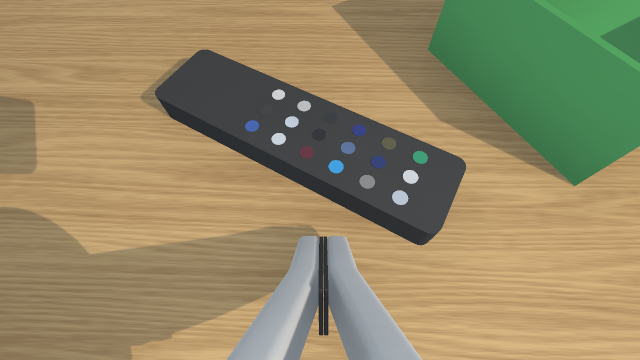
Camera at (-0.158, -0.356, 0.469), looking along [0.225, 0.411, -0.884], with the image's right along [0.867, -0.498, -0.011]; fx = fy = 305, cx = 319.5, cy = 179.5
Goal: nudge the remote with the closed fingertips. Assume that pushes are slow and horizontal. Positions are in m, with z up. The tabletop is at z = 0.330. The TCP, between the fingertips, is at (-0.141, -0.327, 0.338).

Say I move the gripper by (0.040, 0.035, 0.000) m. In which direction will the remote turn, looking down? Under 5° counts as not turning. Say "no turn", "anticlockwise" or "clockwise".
anticlockwise

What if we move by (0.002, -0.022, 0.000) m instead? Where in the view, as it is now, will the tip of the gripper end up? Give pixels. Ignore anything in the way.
(354, 298)
